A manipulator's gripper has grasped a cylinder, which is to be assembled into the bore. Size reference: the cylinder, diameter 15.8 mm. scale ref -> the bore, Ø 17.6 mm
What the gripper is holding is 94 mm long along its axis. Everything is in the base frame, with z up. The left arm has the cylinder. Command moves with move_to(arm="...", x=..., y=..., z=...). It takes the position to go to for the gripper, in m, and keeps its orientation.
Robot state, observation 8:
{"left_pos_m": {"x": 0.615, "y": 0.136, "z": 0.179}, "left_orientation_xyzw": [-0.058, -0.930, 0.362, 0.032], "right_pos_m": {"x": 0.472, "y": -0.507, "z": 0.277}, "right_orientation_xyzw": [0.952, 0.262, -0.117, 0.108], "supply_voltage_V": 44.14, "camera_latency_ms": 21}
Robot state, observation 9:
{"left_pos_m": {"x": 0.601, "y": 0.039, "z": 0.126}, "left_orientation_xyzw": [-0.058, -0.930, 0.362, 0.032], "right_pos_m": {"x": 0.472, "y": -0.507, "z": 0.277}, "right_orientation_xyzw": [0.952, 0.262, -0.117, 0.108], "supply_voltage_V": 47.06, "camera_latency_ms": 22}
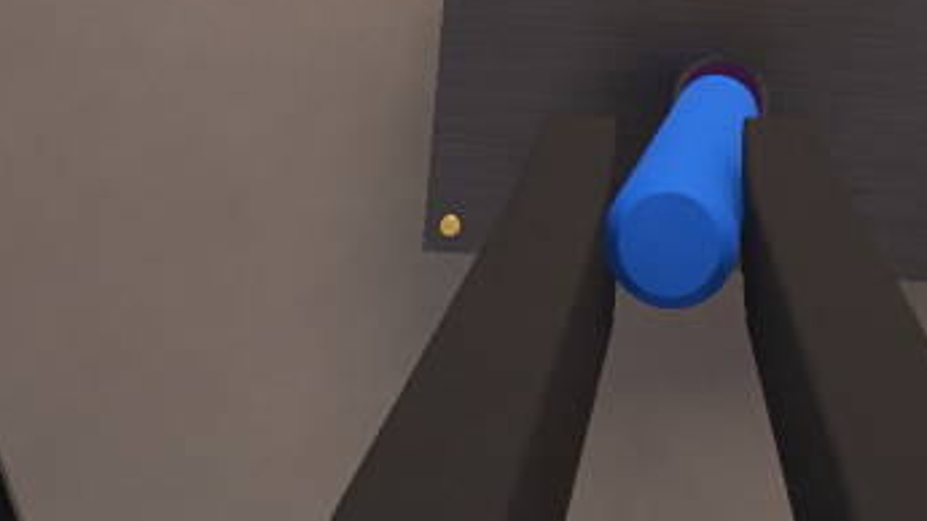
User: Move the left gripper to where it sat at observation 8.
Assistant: move_to(arm="left", x=0.615, y=0.136, z=0.179)

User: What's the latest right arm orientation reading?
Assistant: [0.952, 0.262, -0.117, 0.108]
